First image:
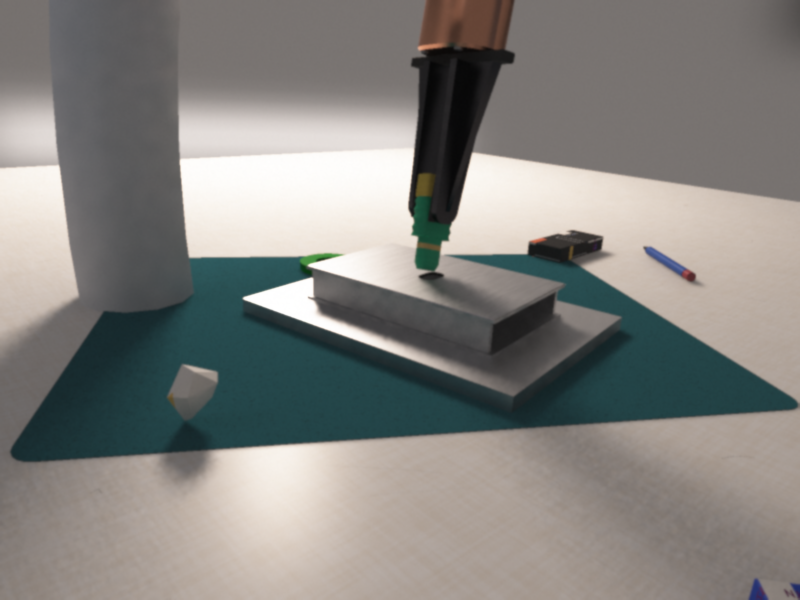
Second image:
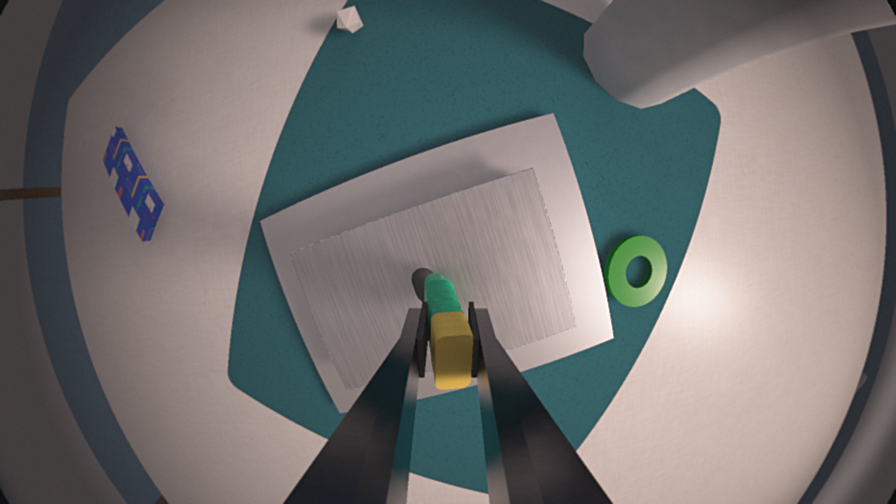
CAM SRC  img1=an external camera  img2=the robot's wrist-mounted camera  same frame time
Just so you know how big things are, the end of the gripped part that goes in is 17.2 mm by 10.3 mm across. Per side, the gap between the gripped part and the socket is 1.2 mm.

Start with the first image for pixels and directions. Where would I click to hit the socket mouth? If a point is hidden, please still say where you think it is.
(431, 275)
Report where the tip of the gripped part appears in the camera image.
(425, 270)
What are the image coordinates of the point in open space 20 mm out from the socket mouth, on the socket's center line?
(433, 245)
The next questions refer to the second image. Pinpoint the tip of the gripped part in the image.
(433, 284)
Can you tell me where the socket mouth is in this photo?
(425, 285)
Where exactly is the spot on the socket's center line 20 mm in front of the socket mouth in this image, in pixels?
(420, 295)
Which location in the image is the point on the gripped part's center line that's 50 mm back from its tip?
(449, 346)
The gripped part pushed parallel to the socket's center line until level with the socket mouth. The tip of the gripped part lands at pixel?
(434, 283)
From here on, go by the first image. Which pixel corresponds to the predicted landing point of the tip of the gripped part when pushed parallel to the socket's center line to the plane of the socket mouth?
(425, 274)
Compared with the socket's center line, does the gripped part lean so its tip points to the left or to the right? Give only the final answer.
left
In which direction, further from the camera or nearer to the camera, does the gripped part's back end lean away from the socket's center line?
further
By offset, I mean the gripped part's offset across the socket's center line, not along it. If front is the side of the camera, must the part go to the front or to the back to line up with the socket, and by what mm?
To the front, 3 mm.
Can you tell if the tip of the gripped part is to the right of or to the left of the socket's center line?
left
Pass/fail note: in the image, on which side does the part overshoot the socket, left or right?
Left
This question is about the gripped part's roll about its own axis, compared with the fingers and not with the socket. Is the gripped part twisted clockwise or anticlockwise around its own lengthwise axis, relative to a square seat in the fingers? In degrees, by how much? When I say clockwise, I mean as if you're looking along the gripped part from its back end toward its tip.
clockwise, 2°
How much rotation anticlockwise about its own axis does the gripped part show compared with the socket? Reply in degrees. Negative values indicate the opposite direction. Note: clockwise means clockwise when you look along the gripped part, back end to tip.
-19
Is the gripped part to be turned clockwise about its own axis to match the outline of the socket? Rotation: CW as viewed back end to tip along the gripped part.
no
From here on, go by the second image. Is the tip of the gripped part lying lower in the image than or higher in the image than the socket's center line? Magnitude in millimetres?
higher, 1 mm
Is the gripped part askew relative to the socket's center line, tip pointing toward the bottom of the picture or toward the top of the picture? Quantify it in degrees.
up, 15°
